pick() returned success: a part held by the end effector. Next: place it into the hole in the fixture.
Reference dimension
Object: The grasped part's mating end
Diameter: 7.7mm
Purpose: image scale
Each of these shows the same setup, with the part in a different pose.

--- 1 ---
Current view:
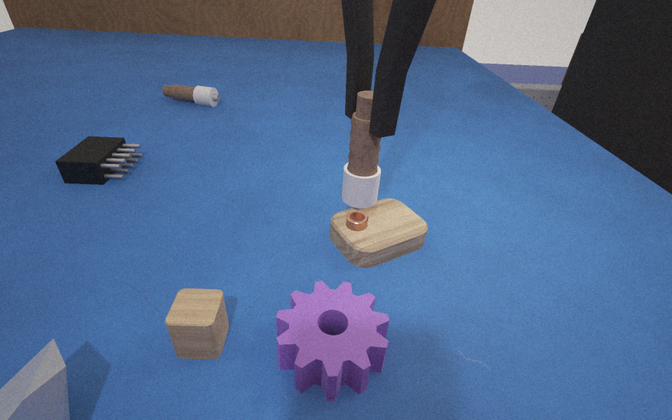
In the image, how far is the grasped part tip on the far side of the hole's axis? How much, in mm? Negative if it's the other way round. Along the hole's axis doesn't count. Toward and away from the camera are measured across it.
0.0
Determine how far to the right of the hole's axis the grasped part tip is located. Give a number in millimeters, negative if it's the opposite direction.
0.0
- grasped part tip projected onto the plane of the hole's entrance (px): (357,216)
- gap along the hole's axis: 6.9 mm

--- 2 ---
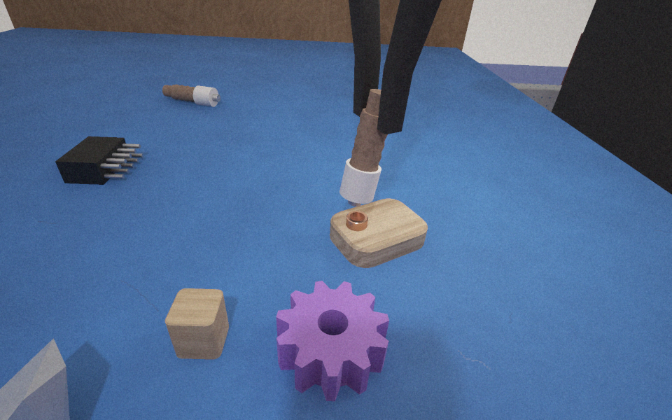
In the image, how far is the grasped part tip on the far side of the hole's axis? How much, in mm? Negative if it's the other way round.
3.9
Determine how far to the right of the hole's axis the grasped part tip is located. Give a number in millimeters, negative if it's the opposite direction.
-2.5
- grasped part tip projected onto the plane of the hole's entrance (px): (353,212)
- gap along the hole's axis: 6.3 mm
